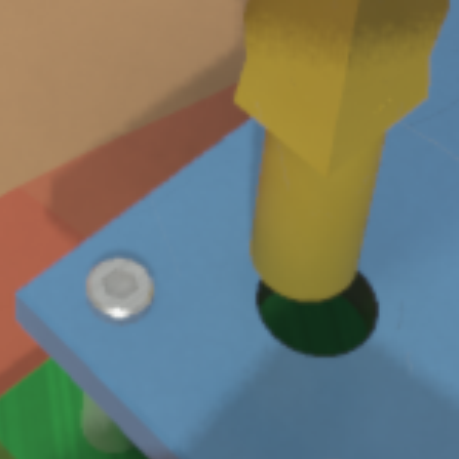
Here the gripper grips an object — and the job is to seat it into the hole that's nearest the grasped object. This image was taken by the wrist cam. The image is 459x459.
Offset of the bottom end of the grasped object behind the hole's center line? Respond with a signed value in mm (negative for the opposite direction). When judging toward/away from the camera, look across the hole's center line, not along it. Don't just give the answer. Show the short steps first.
Tip at (303, 256), hole at (317, 303)
Gap along the axis ≈ 0.4 mm
Pushed straight in, it lands at (302, 259)
Its miss has a component of 39.4 px away from the viewer
Scale that way ≈ 11.3 px/mm
Offset = 39.4 / 11.3 = 3.5 mm
So: 3.5

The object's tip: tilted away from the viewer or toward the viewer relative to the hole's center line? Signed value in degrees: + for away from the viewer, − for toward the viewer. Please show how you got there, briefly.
If it were straight, the object would be seen about 35° from end-on
It's seen about 35° from end-on
Its top leans 35 - 35 = 0°
So: 0
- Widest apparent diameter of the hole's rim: 118 px
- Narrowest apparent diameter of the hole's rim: 97 px
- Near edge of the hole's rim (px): (308, 352)
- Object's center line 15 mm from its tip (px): (325, 130)
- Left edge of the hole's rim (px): (260, 289)
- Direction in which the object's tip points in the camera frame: [0.00, 0.75, 0.67]
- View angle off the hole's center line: 34 deg
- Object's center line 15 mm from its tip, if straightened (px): (325, 129)
